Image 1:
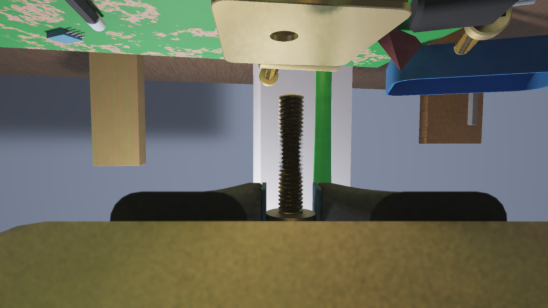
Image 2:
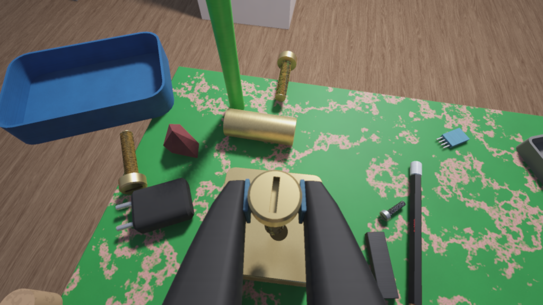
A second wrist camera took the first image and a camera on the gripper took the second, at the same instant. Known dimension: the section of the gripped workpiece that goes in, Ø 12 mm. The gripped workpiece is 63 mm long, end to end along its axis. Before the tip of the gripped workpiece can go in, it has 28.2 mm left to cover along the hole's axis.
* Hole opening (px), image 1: (284, 36)
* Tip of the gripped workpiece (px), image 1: (291, 96)
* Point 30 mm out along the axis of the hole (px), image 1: (283, 101)
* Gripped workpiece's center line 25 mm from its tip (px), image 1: (290, 150)
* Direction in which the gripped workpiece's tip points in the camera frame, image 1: [0.01, -1.00, 0.00]
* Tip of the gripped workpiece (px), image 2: (273, 225)
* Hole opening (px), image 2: (278, 231)
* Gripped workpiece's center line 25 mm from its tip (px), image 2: (274, 216)
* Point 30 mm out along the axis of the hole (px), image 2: (279, 219)
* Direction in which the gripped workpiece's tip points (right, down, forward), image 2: [0.00, 0.45, 0.89]
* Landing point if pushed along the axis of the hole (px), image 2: (273, 235)
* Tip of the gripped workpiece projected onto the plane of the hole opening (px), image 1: (291, 33)

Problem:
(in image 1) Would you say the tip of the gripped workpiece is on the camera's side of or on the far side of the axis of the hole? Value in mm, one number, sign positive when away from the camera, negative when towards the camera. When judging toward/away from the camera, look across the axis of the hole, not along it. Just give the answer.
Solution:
-3

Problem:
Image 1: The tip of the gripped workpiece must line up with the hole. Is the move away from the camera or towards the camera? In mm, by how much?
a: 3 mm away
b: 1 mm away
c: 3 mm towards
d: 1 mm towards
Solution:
a

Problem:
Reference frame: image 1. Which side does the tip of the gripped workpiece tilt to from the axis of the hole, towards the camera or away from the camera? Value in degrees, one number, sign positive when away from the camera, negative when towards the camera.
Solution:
3

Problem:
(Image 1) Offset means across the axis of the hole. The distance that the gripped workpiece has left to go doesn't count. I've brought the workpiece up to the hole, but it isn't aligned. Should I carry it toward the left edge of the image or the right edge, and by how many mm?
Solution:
The left edge, 4 mm

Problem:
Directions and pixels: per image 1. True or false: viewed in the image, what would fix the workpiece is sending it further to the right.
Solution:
False
